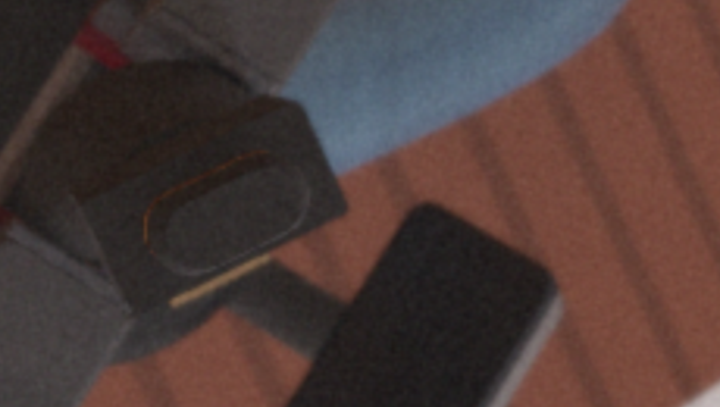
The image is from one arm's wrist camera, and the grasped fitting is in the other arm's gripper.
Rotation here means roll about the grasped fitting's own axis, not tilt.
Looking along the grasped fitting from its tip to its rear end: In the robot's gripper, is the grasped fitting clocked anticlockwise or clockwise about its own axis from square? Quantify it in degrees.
clockwise, 32°
